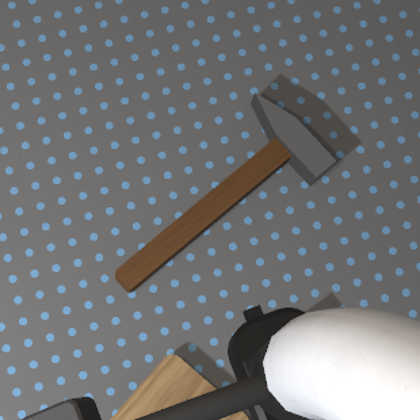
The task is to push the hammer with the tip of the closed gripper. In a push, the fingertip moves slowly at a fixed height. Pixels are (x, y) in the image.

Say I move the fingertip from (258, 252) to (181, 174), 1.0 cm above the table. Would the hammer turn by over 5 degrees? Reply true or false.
true
